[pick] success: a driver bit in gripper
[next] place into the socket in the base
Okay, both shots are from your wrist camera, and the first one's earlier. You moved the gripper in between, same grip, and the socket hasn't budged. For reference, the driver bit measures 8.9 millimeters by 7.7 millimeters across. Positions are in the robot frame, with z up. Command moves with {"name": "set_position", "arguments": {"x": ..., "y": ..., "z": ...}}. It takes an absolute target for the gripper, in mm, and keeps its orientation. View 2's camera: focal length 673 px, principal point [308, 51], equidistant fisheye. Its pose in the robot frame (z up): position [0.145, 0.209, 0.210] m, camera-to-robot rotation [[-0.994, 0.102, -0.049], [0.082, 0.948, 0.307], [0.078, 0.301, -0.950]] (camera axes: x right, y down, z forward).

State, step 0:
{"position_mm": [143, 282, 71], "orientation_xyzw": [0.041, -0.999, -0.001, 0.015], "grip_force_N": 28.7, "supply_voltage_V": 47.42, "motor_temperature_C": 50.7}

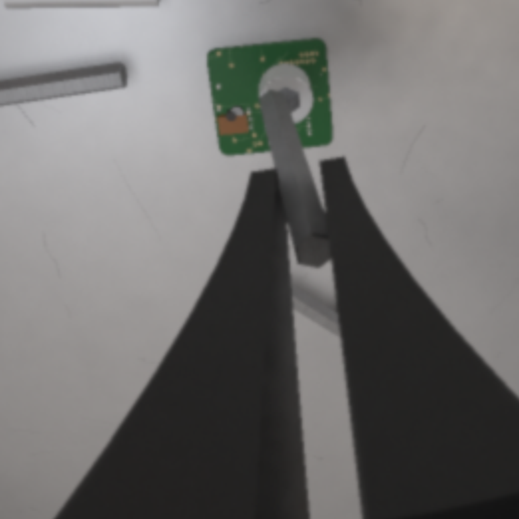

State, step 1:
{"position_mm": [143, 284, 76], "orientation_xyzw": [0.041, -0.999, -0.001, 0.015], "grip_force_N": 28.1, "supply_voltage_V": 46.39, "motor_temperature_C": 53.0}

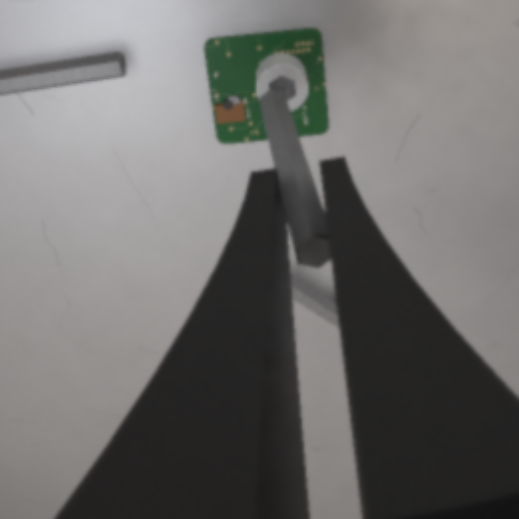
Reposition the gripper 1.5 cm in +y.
{"name": "set_position", "arguments": {"x": 143, "y": 299, "z": 76}}
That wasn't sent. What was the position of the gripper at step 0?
[143, 282, 71]
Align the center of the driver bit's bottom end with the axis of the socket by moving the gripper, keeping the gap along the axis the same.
{"name": "set_position", "arguments": {"x": 140, "y": 284, "z": 76}}
